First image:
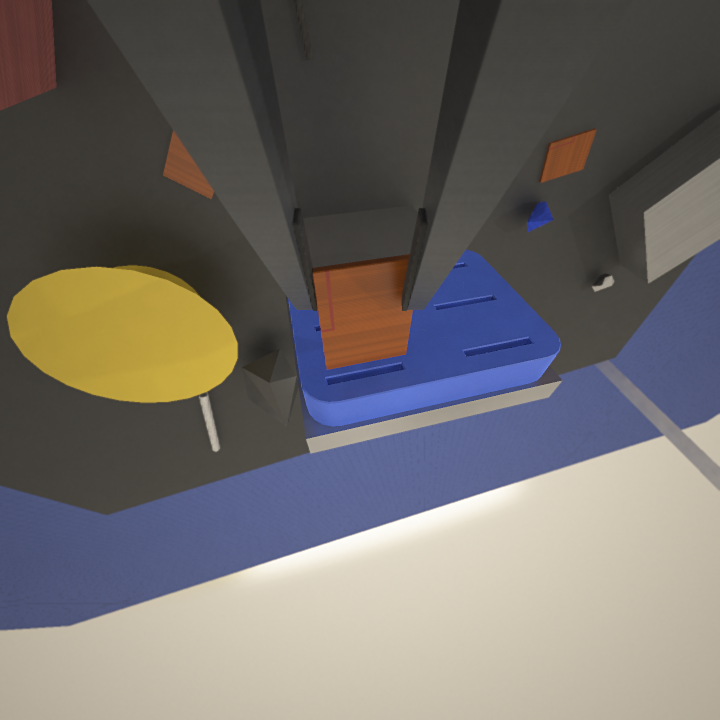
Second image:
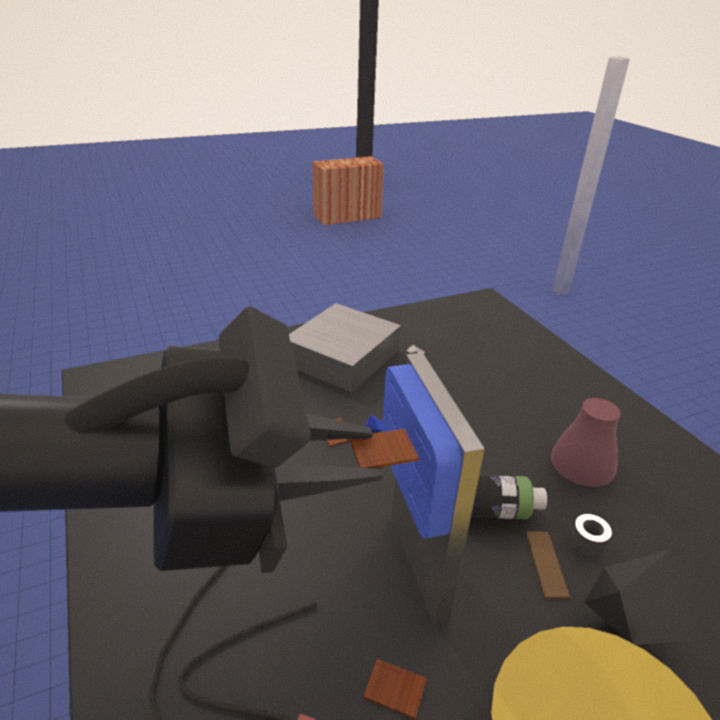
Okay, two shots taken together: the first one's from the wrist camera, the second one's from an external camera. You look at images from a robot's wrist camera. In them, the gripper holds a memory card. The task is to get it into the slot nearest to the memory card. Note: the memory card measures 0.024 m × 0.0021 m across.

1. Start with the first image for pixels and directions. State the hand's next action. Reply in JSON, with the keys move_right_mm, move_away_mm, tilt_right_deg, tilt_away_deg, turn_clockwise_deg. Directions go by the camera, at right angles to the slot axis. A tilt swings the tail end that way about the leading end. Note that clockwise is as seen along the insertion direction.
{"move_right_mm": -0.2, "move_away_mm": 0.1, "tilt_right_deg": 0, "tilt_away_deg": 0, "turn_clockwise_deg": 0}
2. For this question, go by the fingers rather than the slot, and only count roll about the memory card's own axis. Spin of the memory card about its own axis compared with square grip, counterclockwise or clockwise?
counterclockwise
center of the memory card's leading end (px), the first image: (366, 359)
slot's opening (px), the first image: (365, 373)
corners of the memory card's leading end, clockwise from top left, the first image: (325, 365), (403, 349), (406, 354), (326, 370)
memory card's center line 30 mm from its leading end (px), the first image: (367, 270)
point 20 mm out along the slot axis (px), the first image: (366, 325)
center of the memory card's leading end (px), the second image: (411, 444)
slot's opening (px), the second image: (422, 442)
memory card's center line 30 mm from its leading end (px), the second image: (358, 453)
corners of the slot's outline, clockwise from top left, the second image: (415, 426), (431, 456), (430, 459), (415, 430)
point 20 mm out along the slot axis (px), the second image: (387, 448)
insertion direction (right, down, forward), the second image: [0.97, -0.12, 0.23]
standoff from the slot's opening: 6.4 mm
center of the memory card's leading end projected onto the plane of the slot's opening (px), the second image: (422, 442)
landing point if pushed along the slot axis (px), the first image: (366, 373)
